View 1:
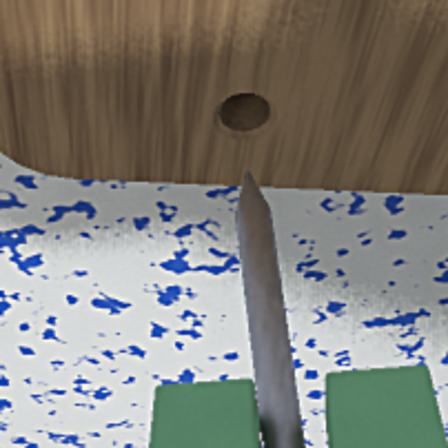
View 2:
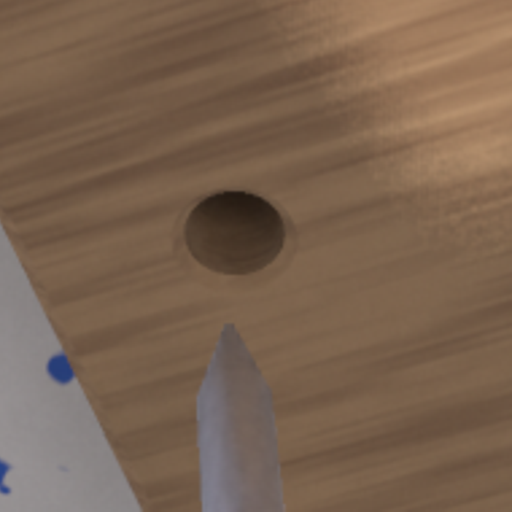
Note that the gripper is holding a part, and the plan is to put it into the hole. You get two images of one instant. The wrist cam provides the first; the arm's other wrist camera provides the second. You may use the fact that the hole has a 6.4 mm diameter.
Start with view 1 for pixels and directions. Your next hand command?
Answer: Tilt the part's back end 3.4° left and 3.0° away from the camera, pivoting on its tip. Then slide it straight in.
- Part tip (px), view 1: (247, 173)
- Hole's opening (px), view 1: (245, 117)
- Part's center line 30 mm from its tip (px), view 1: (276, 387)
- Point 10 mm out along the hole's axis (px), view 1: (248, 181)
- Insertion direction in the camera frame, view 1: [-0.02, -0.91, 0.42]
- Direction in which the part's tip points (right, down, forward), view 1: [-0.07, -0.88, 0.47]
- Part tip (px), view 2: (228, 327)
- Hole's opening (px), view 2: (234, 240)
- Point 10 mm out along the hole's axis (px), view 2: (230, 342)
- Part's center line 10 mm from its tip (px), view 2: (238, 447)
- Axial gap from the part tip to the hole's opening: 9 mm
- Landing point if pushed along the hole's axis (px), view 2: (232, 241)
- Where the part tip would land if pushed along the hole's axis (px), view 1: (244, 118)
